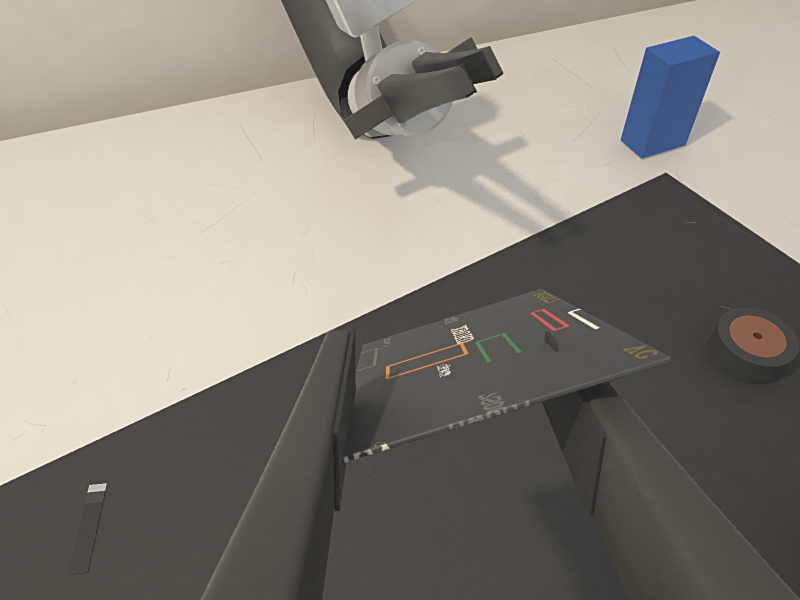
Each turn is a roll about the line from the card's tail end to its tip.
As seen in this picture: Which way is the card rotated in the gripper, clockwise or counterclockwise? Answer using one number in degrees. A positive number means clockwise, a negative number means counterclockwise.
-19
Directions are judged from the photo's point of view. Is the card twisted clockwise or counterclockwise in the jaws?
Counterclockwise
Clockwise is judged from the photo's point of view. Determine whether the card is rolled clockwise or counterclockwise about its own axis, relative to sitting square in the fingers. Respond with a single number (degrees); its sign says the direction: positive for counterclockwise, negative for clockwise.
19
